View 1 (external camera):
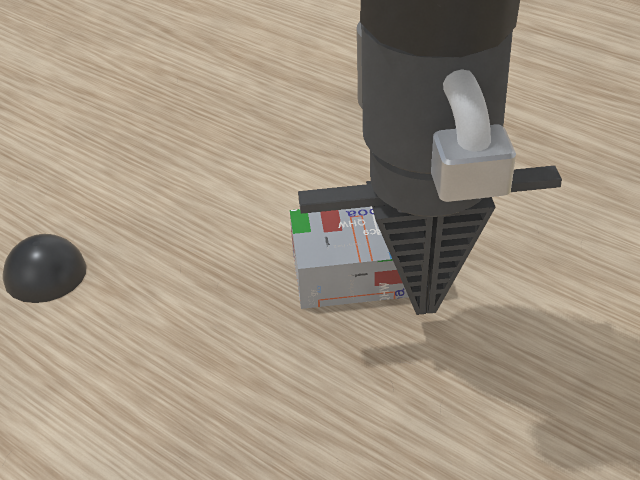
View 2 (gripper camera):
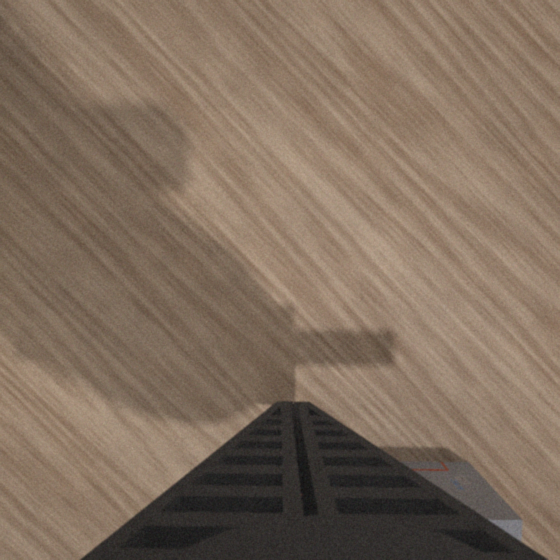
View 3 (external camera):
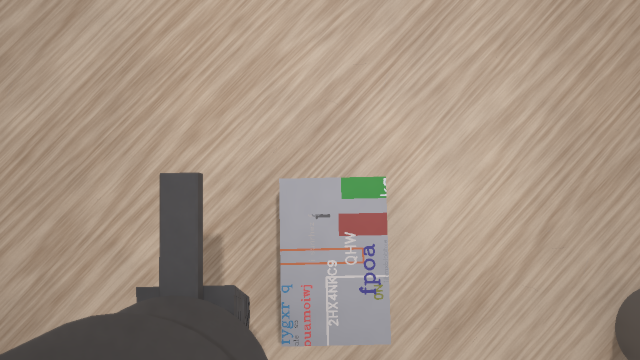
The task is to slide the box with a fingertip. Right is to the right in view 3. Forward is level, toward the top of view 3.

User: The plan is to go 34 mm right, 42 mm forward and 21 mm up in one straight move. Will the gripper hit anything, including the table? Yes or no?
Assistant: Yes
